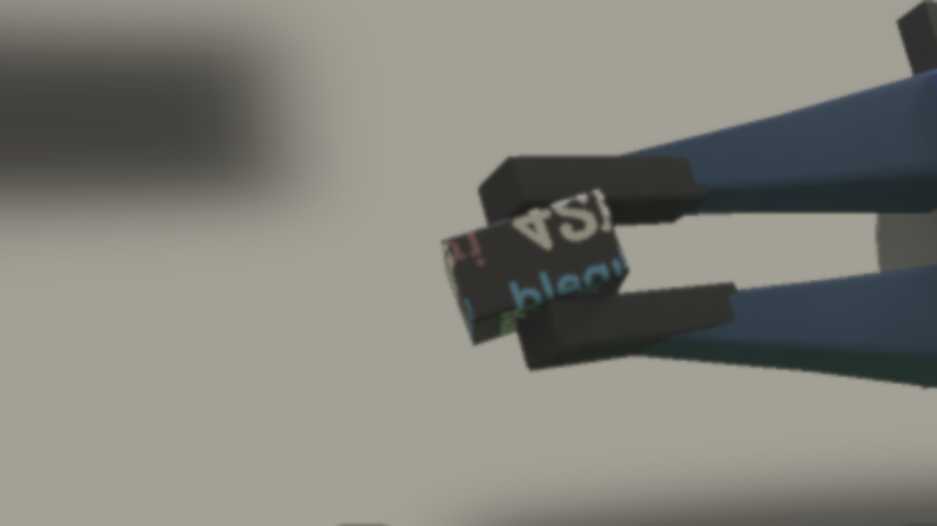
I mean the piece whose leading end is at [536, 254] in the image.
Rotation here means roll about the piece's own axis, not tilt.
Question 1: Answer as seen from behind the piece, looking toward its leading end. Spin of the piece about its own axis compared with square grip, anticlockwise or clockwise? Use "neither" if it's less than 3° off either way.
clockwise
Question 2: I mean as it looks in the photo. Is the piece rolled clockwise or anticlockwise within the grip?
anticlockwise
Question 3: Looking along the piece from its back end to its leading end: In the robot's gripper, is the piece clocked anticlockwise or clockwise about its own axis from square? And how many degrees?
clockwise, 5.1°
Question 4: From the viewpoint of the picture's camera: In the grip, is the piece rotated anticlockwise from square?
yes
